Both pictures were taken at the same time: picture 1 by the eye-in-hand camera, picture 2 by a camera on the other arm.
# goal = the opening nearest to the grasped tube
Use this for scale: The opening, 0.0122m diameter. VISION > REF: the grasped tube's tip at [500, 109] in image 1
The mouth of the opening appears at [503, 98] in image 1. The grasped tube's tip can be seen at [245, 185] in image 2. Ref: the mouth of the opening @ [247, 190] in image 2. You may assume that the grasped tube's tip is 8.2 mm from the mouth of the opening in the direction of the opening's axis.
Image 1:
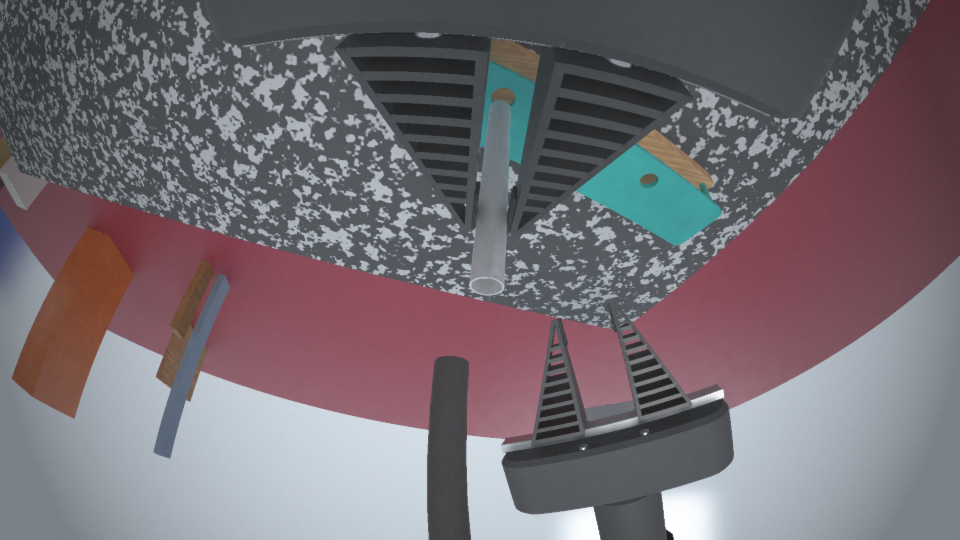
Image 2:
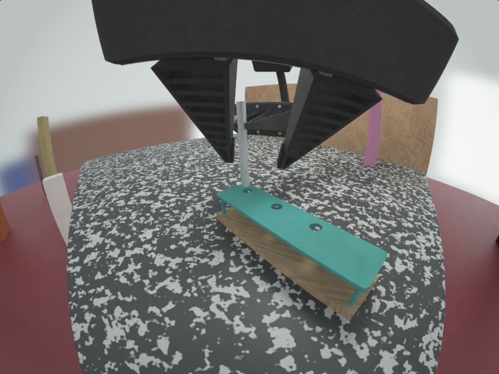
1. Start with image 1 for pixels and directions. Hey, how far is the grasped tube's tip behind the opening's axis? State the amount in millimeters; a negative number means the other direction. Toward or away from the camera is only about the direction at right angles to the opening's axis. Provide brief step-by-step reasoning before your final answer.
Image 1: tip at [500, 109], opening at [503, 98]
Image 2: tip at [245, 185], opening at [247, 190]
Let g be the gap along the axis, d the offset away from image 1's camera, and s the offset to the right in image 1
s ≈ -1.3 mm
In image 1 it looks 5.5 mm out along the axis: 0.47 g + 0.88 d + 0.01 s = 5.5
In image 2 it looks 6.9 mm out along the axis: 0.9 g - 0.39 d - 0.22 s = 6.9
Solving: g = 8.2 mm, d = 1.9 mm
Answer: 1.9
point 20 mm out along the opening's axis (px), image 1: [502, 118]
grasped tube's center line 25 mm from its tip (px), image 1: [497, 137]
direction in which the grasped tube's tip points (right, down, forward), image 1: [0.08, -0.83, 0.56]
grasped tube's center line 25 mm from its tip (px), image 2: [244, 165]
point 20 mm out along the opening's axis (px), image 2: [246, 175]
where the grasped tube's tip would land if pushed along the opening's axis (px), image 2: [245, 191]
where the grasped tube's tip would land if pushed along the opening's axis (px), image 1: [500, 101]
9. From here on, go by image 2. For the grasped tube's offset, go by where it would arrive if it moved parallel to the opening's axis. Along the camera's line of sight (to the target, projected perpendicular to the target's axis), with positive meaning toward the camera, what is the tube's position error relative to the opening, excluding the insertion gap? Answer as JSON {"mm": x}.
{"mm": 1.0}
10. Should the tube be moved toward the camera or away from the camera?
away from the camera
